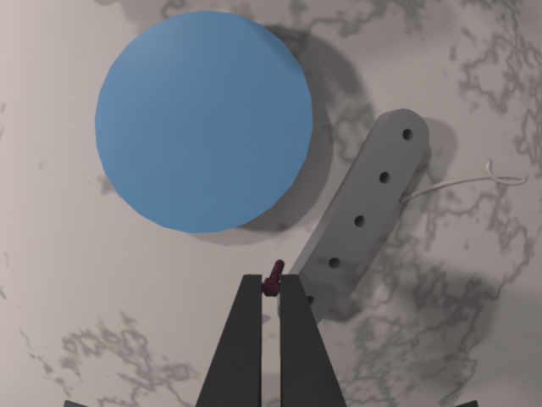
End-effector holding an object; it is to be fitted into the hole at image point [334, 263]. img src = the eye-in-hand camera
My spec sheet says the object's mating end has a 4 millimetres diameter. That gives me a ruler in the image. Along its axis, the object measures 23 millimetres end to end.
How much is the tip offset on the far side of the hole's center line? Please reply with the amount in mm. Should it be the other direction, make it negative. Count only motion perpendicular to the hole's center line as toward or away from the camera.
-12.6
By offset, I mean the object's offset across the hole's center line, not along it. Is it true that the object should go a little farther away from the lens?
Yes
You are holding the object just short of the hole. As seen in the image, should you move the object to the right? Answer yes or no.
Yes
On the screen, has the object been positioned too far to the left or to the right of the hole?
It has been positioned too far to the left.
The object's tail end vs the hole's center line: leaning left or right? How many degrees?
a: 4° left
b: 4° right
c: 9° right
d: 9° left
d
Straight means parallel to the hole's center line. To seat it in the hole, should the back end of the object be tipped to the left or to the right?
right
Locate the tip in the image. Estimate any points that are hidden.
(280, 263)
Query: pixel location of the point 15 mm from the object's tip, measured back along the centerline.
(274, 279)
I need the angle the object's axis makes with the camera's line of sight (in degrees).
24
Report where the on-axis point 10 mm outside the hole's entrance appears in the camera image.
(339, 272)
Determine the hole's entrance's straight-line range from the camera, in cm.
13.9 cm
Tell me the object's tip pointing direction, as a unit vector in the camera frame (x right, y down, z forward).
[0.17, -0.19, 0.97]
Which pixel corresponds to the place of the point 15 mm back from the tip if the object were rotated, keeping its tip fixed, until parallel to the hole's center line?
(281, 279)
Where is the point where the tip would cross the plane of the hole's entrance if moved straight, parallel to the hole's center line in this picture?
(279, 253)
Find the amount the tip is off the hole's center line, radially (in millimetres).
25.7
